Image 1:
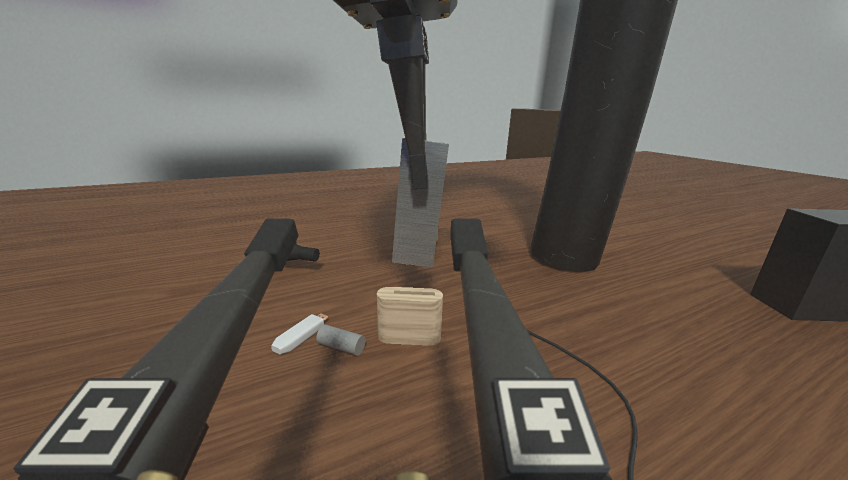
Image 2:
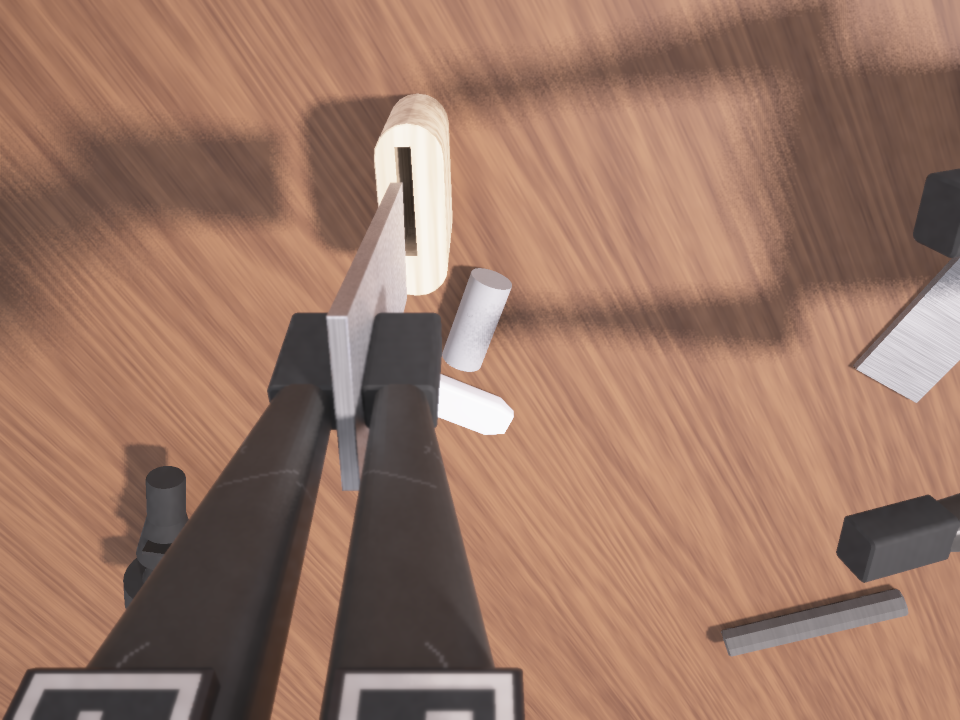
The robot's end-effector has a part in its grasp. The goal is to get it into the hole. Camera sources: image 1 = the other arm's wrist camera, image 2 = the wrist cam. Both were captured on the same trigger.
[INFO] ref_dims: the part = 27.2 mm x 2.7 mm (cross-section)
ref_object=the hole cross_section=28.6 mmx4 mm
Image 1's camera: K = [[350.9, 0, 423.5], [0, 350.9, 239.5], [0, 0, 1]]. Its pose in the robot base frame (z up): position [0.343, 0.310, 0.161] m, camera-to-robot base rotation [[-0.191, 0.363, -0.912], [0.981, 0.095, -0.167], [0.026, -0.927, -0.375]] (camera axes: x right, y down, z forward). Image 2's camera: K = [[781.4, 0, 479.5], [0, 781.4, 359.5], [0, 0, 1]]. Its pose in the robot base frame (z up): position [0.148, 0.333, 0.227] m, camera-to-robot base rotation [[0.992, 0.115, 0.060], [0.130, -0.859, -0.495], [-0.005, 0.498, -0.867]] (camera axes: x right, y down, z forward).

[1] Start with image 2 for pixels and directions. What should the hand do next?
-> Tilt the part's rear end 5 degrees away from the viewer, pivoting on its leading end. Shift the part 0.6 mm to the left and 1.6 mm toward the viewer. Then push it straight in.
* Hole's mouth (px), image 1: [414, 292]
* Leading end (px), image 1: [412, 264]
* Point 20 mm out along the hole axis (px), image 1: [414, 266]
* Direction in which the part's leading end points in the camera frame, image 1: [-0.11, 0.92, 0.38]
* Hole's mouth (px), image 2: [406, 203]
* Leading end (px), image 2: [399, 241]
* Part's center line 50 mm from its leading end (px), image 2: [371, 324]
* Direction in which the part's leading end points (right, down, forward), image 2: [0.00, -0.42, 0.91]
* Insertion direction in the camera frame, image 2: [0.00, -0.50, 0.87]
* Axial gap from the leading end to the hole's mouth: 21.9 mm
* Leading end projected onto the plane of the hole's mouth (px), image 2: [407, 209]
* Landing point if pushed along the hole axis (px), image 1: [411, 292]
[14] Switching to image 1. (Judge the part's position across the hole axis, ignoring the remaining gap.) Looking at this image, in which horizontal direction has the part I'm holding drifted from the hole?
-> To the left.
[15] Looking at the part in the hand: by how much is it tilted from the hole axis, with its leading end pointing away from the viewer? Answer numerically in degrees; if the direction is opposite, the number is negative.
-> 1
